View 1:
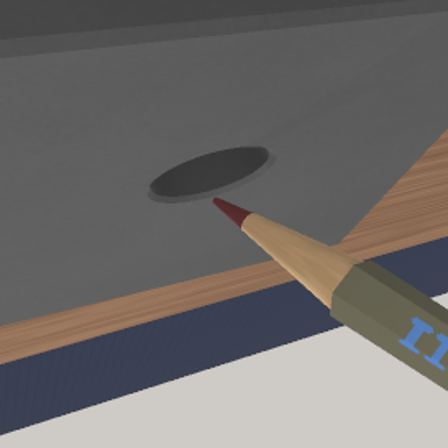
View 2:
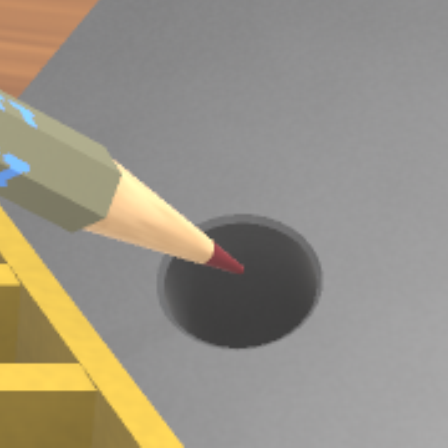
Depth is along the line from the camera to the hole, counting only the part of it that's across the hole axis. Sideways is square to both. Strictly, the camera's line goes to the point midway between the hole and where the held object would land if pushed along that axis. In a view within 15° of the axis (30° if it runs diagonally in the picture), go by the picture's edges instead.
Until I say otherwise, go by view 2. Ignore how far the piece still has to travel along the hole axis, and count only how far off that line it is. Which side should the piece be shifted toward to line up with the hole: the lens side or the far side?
the far side
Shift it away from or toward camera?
Away
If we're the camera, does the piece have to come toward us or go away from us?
away from us
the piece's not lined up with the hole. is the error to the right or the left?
to the right
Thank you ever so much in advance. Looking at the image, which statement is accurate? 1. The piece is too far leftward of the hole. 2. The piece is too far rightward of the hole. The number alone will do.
2
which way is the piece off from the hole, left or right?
right
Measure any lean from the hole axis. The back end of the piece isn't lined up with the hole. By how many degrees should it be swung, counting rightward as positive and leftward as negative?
+33°
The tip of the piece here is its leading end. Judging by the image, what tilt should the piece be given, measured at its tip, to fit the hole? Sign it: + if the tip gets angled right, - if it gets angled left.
-33°
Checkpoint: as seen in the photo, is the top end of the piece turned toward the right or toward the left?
left
